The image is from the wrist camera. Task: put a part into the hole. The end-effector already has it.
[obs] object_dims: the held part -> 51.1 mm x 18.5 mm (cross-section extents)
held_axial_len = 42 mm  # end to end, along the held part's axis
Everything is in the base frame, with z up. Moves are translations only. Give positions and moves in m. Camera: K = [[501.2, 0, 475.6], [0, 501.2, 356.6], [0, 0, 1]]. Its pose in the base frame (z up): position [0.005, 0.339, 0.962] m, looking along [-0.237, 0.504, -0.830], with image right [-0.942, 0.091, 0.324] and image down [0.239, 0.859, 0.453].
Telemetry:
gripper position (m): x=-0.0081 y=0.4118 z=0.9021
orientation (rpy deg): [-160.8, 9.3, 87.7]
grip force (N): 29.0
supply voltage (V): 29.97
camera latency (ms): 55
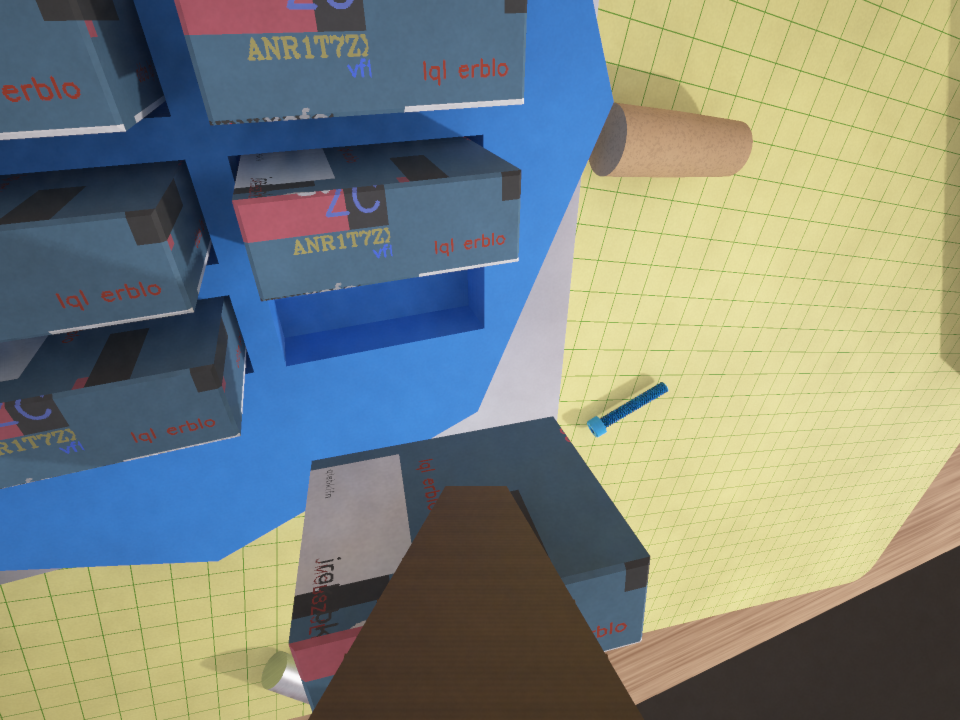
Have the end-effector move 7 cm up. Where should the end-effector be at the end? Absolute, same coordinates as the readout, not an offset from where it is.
x=-0.0081 y=0.4118 z=0.9721

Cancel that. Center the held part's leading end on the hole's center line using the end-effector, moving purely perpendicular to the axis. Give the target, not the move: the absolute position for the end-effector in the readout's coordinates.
x=-0.0068 y=0.3929 z=0.9037
